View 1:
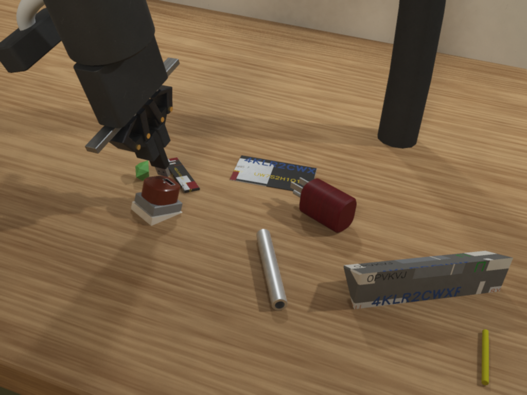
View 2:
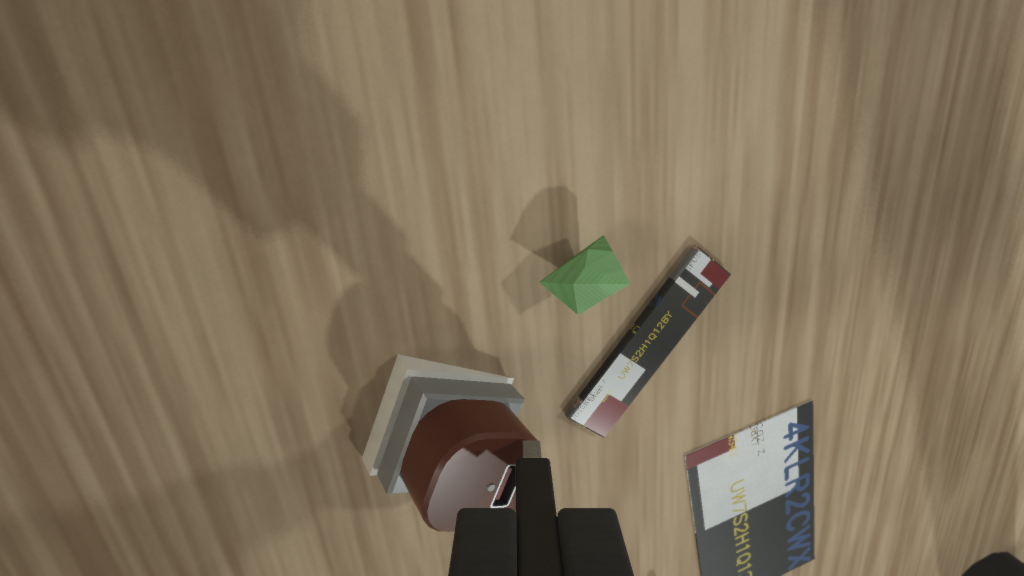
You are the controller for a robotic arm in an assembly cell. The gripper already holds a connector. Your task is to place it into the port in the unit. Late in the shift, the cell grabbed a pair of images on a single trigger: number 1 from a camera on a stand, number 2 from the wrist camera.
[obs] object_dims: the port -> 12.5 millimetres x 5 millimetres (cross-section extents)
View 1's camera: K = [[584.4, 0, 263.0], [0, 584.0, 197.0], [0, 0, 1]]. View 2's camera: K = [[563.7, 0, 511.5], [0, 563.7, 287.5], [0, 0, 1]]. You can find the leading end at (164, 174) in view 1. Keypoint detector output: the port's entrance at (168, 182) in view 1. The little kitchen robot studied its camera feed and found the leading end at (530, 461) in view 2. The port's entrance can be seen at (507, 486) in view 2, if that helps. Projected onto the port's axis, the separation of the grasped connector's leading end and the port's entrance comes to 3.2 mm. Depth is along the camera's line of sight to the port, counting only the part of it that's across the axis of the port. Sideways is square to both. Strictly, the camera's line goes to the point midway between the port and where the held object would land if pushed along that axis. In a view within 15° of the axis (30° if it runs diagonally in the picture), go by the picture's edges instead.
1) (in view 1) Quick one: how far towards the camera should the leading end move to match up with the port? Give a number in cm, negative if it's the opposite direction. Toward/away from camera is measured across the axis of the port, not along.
0.81
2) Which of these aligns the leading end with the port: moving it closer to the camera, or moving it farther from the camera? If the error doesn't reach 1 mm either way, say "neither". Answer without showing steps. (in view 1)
Closer
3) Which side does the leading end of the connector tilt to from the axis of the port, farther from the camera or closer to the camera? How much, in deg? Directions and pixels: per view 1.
22 deg farther
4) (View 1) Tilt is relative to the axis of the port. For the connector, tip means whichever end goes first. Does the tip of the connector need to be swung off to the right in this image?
No.
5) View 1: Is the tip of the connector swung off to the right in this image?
Yes.
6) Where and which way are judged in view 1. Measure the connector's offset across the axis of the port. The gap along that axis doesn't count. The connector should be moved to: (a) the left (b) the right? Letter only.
b
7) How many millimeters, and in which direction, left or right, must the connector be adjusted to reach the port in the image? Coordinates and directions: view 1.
5.7 mm, right
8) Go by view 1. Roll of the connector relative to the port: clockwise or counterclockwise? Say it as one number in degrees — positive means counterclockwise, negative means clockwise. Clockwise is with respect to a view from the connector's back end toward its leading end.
21
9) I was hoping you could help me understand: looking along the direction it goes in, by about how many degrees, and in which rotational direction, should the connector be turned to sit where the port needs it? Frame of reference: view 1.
21° clockwise
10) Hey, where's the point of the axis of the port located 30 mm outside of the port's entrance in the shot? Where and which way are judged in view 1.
(174, 152)
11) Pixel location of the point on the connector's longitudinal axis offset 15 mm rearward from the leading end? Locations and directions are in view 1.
(159, 162)
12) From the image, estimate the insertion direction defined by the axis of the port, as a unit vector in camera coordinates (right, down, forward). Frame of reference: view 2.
[-0.49, -0.39, 0.78]
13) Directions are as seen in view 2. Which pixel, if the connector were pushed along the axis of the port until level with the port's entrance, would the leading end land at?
(524, 453)
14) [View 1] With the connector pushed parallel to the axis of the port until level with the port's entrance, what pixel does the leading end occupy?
(163, 177)
